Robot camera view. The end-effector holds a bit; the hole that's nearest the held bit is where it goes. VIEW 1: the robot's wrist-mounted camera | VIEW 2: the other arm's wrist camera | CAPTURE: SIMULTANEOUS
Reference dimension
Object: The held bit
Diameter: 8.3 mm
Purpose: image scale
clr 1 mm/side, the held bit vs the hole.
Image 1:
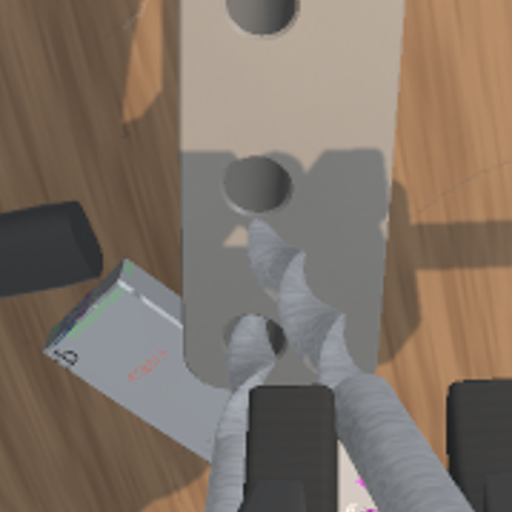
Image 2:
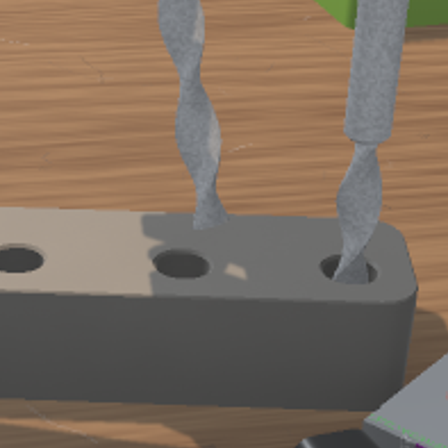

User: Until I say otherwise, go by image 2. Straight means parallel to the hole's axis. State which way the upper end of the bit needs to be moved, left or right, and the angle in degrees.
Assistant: Right, 11.5 degrees
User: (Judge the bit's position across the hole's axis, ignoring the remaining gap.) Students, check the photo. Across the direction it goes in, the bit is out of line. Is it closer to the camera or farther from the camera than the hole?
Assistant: Farther
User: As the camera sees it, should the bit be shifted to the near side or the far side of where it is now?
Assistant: the near side
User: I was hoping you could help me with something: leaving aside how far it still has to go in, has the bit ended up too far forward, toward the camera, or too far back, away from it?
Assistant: back
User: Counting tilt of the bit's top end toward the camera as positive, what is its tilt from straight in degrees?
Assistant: -16.0°
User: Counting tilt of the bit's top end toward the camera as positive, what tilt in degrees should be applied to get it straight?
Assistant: 16.0°
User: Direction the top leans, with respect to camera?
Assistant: Away from the camera.
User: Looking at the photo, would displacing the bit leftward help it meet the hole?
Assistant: Yes
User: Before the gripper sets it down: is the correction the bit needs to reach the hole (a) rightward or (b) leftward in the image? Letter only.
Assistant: b
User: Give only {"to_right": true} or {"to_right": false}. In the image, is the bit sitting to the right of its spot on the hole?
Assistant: {"to_right": true}
